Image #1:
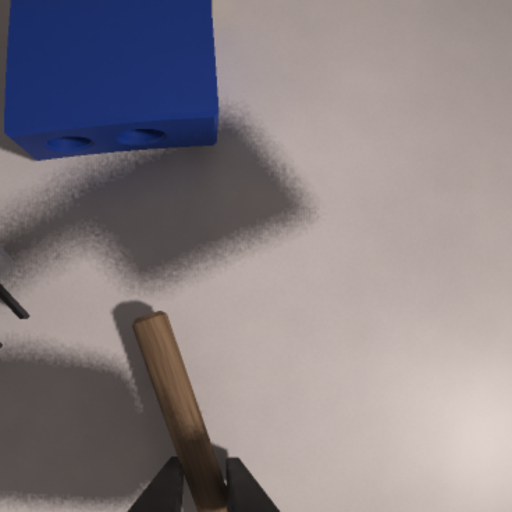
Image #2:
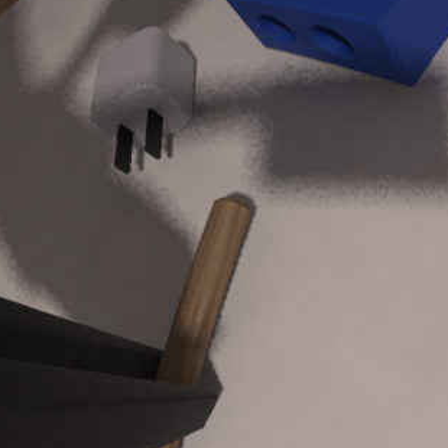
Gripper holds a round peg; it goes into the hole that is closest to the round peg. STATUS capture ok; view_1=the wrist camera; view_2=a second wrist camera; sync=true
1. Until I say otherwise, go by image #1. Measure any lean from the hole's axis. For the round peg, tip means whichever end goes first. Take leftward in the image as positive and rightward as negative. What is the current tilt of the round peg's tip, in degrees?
15°

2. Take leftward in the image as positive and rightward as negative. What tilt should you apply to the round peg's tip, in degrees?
-15°

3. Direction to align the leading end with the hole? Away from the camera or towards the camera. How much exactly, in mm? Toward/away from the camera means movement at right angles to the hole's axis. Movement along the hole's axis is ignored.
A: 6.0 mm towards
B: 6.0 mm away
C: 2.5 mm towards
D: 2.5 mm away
A

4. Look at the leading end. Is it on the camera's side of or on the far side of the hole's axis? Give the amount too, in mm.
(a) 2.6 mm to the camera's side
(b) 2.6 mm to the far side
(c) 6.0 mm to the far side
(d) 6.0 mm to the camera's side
c
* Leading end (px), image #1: (147, 314)
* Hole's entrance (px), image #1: (141, 137)
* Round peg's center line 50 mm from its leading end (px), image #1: (202, 471)
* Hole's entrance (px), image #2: (331, 42)
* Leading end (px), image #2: (234, 203)
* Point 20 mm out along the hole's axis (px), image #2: (291, 97)
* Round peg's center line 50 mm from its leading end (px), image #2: (176, 381)
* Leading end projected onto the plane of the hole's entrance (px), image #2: (336, 53)
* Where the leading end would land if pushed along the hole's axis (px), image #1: (139, 143)

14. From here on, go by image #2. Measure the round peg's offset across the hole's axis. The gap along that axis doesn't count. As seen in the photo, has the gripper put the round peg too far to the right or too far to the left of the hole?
It has put it too far to the right.

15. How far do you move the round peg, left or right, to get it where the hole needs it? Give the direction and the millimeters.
3.1 mm left
